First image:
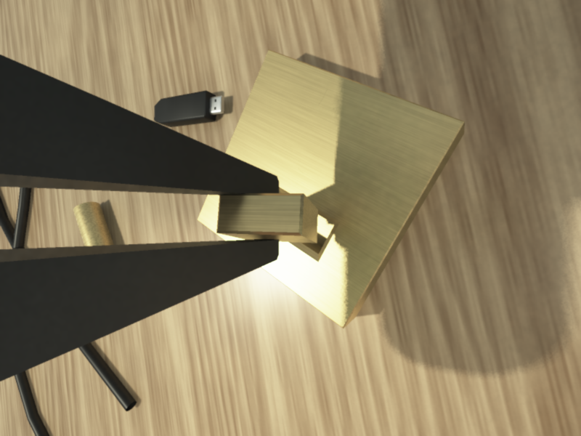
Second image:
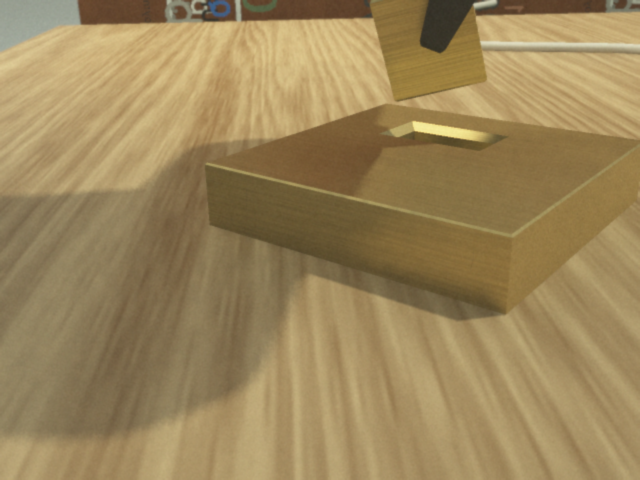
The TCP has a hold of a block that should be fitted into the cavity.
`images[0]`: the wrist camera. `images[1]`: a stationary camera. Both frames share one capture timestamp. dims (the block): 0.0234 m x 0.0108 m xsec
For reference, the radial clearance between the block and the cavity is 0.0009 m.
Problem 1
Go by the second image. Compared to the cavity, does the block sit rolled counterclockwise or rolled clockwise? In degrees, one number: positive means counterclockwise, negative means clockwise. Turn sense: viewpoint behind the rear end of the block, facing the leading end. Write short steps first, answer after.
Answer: Across its leading end, its midline runs from (398, 95) to (483, 75)
Matched to the cavity, that would run from (404, 86) to (479, 84)
So it's rolled about 29° counterclockwise
=> 29
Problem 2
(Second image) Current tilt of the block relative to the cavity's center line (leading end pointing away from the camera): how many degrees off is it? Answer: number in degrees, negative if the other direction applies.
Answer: 9
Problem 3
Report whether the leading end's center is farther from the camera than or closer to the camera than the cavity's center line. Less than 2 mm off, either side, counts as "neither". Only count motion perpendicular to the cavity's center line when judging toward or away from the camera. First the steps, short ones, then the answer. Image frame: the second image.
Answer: The second image: leading end at (440, 85), cavity at (443, 135)
The first image: leading end at (283, 225), cavity at (296, 222)
Let g be the gap along the axis, d the offset away from the second image's camera, and s the offset to the right in the second image
s ≈ -1.3 mm
In the second image it looks 12.5 mm out along the axis: 0.97 g + 0.25 d = 12.5
In the first image it looks 1.0 mm across the axis (down is positive): 1.0 d - 0.03 s = 1.0
Solving: g = 12.6 mm, d = 1.0 mm
=> neither
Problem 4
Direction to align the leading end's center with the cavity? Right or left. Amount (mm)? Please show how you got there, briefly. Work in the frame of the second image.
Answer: Leading end at (440, 85), cavity at (443, 135)
Gap along the axis ≈ 12.7 mm
Pushed straight in, it lands at (438, 134)
Its miss has a component of 4.9 px left
Scale that way ≈ 3.87 px/mm
Offset = 4.9 / 3.87 = 1.3 mm
=> Right, 1.3 mm
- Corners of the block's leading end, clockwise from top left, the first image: (253, 211), (316, 212), (315, 241), (251, 238)
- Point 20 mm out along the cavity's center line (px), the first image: (268, 223)
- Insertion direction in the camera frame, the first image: [0.46, 0.00, 0.89]
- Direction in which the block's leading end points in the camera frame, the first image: [0.23, 0.15, 0.96]
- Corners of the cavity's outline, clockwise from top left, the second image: (389, 133), (414, 123), (498, 136), (475, 148)
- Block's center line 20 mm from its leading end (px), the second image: (423, 8)
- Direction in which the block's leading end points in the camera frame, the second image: [0.28, 0.84, 0.47]
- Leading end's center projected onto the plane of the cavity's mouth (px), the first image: (299, 225)
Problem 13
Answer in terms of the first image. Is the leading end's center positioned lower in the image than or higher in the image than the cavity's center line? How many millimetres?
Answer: Lower, 1.0 mm
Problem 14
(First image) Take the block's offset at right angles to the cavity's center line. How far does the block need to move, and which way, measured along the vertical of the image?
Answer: 1.0 mm toward the top
